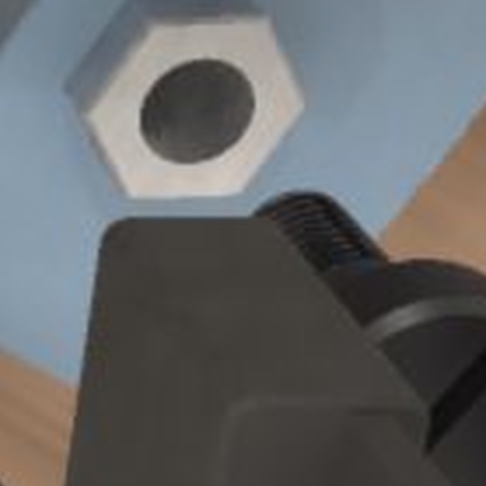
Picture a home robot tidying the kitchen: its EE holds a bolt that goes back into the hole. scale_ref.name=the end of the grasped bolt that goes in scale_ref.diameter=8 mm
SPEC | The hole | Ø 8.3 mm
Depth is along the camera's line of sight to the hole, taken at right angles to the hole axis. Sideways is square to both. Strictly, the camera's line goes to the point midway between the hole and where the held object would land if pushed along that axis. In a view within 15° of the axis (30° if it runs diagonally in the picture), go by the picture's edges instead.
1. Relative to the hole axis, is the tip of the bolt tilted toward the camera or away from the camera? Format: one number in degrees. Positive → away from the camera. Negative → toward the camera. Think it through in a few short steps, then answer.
If it were straight, the bolt would be seen about 33° from end-on
It's seen about 30° from end-on
Its rear end leans 33 - 30 = 3° toward the camera, so its tip points away from the camera
So: +3
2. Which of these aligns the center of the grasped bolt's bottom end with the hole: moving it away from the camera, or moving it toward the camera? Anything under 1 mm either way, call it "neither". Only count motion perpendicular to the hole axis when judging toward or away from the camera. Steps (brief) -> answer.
Tip at x=293, y=240, hole at x=196, y=111
Gap along the axis ≈ 14.3 mm
Pushed straight in, it lands at x=228, y=154
Its miss has a component of 53.0 px away from the camera
Scale that way ≈ 11.97 px/mm
Offset = 53.0 / 11.97 = 4.4 mm
So: Toward
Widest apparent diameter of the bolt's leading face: 119 px
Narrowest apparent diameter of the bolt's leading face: 97 px
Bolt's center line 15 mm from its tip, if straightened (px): x=370, y=345
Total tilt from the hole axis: 3°
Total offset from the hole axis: 4.4 mm
